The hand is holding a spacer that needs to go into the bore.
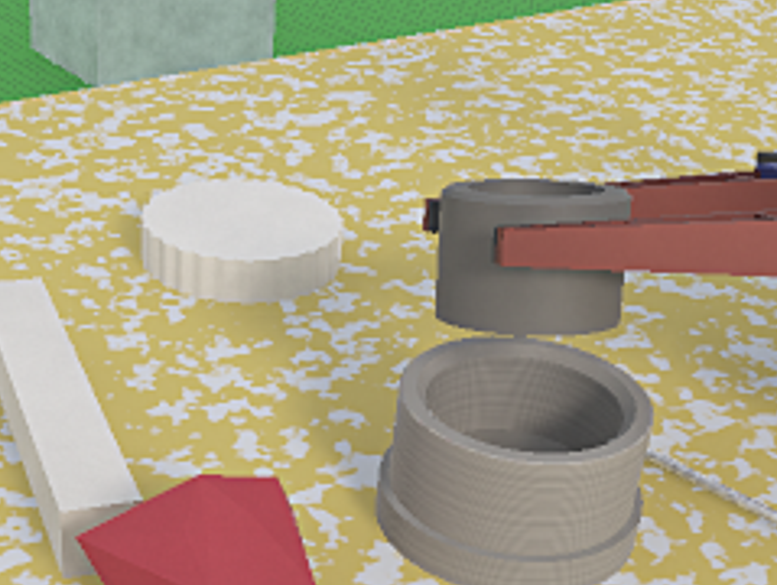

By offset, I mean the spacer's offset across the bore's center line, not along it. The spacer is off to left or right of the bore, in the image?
Left
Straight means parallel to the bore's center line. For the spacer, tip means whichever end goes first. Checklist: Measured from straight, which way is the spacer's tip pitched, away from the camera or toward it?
The tip is pitched 15° toward the camera.
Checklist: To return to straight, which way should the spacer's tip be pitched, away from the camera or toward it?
The tip should be pitched 15° away from the camera.
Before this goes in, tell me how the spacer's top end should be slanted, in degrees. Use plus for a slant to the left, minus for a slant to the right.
-6°
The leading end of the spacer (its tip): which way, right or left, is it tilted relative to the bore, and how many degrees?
Right, 6°
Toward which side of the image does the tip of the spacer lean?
Right
